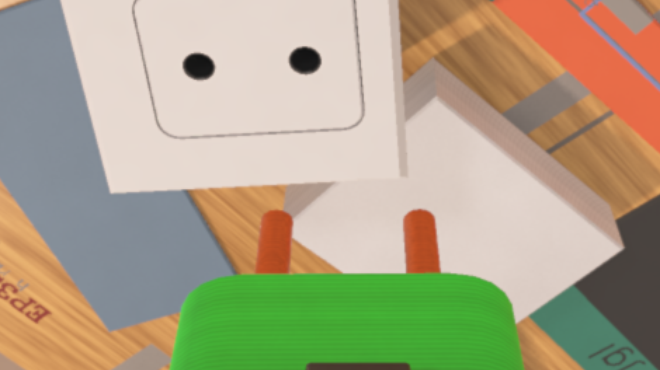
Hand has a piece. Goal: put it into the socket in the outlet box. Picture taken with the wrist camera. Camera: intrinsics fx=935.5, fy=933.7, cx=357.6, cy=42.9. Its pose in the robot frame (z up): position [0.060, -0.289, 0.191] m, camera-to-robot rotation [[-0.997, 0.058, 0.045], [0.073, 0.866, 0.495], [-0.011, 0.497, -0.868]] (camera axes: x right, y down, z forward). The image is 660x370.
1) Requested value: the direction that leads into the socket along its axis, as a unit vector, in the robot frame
[0.00, 0.00, -1.00]

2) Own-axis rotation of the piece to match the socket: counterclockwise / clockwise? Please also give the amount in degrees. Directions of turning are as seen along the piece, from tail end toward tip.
4° counterclockwise
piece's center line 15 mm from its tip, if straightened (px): [345, 300]
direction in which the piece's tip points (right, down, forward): [-0.01, -0.54, 0.84]

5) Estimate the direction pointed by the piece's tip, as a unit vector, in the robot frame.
[0.01, -0.05, -1.00]
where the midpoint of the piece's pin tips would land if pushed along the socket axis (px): [353, 50]

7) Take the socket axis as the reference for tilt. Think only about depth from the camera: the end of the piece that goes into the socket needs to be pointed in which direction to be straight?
Away from the camera

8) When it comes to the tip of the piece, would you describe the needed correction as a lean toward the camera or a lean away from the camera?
Away

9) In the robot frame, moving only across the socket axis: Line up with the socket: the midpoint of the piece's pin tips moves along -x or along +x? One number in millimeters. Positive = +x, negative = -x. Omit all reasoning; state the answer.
18.1
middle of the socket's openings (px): [251, 63]
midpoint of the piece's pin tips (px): [348, 218]

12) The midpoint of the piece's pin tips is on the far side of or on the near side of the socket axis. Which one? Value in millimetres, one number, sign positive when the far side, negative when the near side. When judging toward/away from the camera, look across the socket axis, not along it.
-5.2
